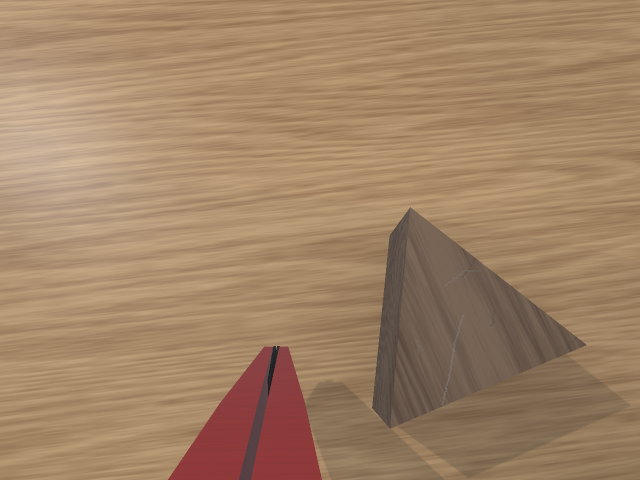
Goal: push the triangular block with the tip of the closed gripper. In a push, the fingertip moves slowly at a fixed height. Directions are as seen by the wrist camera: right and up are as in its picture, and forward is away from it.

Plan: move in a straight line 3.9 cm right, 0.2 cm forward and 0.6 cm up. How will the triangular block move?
It slides, and turns counterclockwise by about 20° (seen from above).
